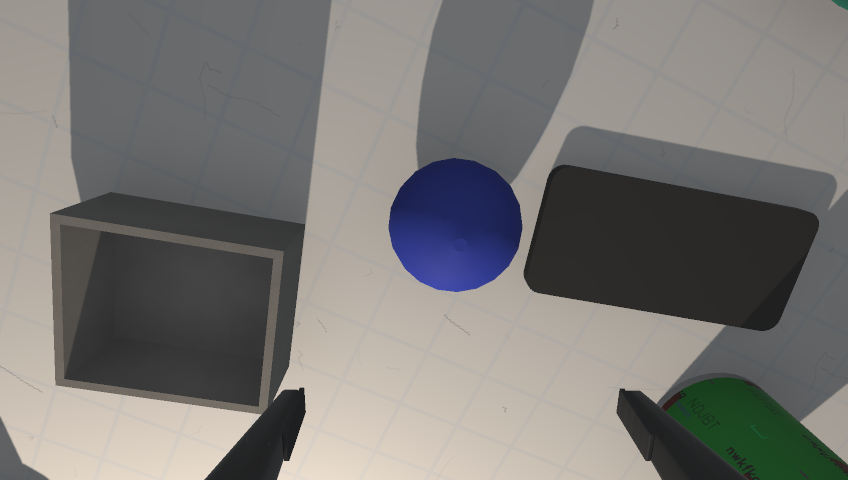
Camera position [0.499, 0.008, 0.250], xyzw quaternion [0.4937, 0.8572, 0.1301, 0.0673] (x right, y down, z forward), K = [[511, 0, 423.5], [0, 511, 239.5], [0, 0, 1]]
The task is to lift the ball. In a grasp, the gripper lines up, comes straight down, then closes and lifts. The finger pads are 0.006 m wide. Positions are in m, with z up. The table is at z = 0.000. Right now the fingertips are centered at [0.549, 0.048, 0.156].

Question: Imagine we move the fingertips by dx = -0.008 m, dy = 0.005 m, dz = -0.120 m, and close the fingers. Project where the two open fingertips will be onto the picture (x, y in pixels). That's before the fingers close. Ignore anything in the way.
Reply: [382, 228] and [534, 229]

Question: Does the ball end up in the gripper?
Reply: Yes.
